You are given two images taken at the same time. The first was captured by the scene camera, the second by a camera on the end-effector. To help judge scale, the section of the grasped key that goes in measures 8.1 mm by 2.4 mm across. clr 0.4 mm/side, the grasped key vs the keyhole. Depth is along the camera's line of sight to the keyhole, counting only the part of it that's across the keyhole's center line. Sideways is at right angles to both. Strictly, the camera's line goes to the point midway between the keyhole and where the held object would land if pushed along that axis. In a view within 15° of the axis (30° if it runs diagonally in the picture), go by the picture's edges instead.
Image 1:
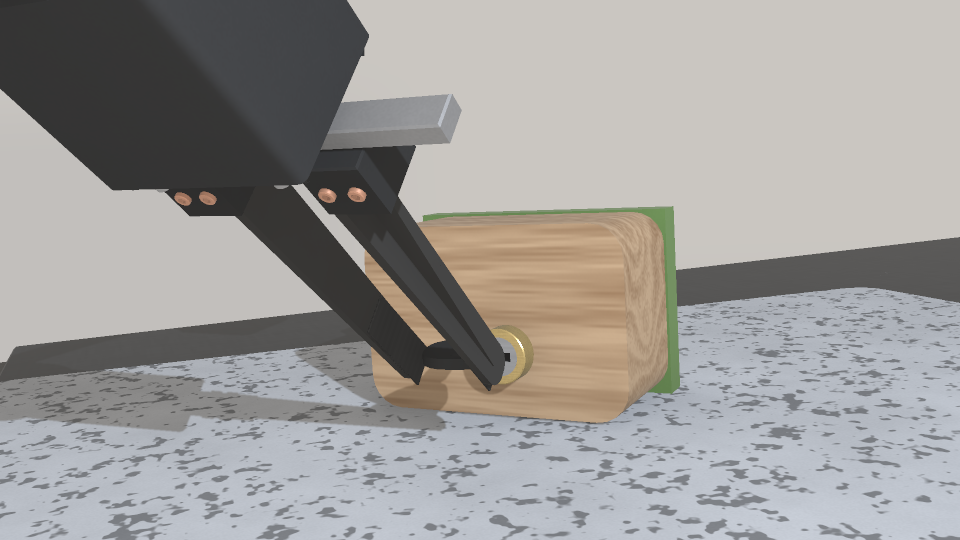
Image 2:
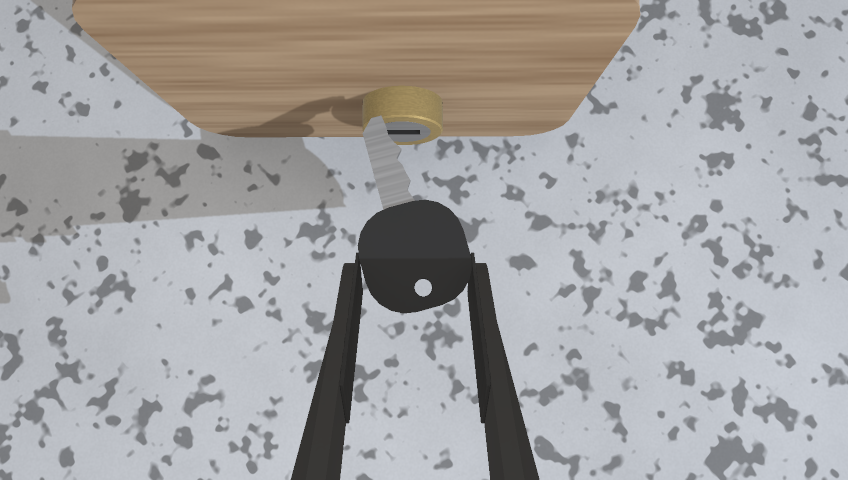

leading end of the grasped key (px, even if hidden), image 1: (482, 328)
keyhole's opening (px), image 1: (499, 356)
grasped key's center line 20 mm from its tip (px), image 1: (470, 343)
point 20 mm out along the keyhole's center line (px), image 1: (473, 369)
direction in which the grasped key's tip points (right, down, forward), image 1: [0.20, -0.19, 0.96]
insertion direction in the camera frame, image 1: [0.46, -0.13, 0.88]
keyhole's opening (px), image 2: (402, 132)
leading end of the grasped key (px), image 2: (376, 118)
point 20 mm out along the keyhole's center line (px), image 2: (402, 209)
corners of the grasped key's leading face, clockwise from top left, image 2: (371, 118), (381, 115), (381, 119), (371, 121)
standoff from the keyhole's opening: 0.05 cm
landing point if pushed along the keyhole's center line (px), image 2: (376, 116)
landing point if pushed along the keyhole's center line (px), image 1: (483, 328)

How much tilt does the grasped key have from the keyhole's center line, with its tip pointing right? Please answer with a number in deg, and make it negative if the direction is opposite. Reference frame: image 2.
-16

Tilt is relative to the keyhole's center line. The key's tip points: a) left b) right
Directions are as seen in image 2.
a

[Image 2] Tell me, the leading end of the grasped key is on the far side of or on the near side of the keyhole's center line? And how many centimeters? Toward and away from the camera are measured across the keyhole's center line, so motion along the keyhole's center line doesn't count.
0.98 cm to the near side

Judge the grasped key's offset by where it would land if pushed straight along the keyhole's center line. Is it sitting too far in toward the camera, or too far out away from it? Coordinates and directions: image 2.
Too far in toward the camera

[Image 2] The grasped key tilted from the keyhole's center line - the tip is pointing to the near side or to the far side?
near side

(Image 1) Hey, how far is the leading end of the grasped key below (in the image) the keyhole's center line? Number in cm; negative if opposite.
-1.16

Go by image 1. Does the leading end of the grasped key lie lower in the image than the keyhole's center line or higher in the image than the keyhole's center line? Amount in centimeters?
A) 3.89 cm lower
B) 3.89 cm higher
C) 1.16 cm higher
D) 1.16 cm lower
C

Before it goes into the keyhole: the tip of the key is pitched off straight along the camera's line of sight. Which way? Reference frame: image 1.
Away from the lens

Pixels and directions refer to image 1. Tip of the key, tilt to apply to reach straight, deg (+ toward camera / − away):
13°
